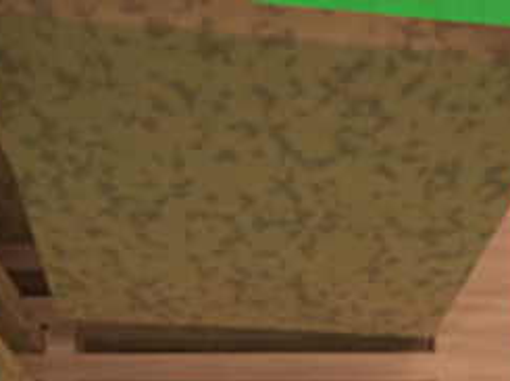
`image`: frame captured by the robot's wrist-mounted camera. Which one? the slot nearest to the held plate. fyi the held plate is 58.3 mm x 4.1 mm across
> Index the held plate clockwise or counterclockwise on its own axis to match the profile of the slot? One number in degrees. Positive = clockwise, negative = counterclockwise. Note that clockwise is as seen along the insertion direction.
1
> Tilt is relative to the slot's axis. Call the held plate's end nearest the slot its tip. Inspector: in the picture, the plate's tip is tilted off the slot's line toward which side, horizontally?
Left
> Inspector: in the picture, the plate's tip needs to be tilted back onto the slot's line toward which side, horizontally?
Right
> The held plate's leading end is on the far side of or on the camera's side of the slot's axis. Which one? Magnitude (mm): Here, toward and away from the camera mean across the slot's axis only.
0 mm
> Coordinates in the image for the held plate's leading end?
[250, 316]
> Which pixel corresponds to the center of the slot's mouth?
[253, 337]
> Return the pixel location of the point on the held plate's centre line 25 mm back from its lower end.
[264, 213]
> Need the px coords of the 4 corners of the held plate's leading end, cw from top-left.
[60, 294], [430, 315], [432, 337], [58, 318]
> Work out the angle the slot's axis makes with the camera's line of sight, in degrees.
27
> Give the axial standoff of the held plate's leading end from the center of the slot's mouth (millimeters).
7
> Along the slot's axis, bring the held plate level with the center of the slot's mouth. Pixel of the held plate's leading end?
[253, 337]
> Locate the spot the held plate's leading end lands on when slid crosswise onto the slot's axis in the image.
[250, 317]
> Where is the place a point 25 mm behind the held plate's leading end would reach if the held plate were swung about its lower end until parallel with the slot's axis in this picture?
[237, 219]
